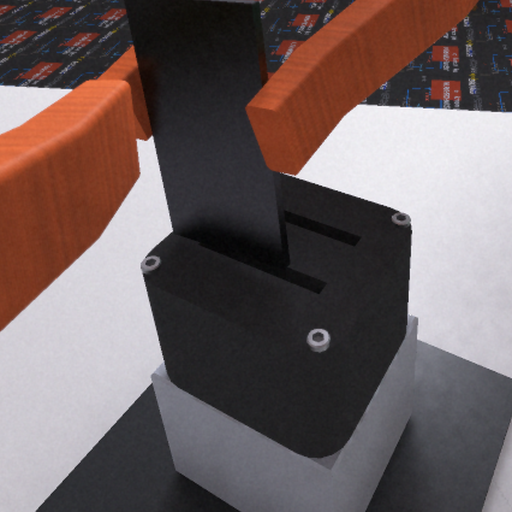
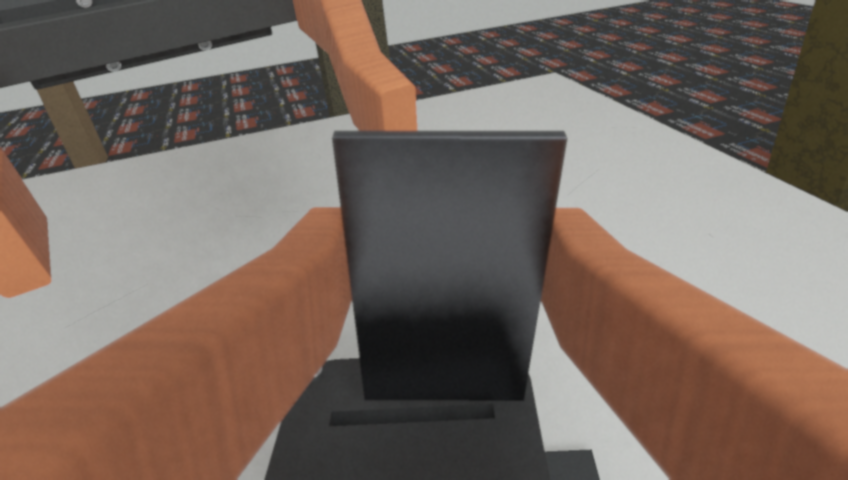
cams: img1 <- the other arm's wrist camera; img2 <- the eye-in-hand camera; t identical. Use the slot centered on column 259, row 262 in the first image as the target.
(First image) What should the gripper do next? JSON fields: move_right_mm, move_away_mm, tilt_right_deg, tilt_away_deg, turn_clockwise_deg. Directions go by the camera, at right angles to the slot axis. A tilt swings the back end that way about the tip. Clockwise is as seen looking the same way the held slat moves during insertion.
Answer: {"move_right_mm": 8.5, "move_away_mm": -4.2, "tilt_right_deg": 1, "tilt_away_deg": -6, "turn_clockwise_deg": 0}
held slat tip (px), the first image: [229, 248]
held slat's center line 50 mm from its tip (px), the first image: [203, 96]
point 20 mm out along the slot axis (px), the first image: [253, 210]
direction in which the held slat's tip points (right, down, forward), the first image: [0.08, 0.91, 0.41]
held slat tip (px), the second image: [444, 396]
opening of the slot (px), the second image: [411, 414]
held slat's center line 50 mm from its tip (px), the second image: [447, 250]
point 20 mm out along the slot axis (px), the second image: [403, 362]
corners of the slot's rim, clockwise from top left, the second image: [331, 411], [493, 403], [495, 418], [328, 426]
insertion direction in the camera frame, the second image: [0.08, 0.83, 0.55]
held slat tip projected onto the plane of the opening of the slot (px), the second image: [445, 405]
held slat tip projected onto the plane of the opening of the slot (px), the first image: [230, 258]
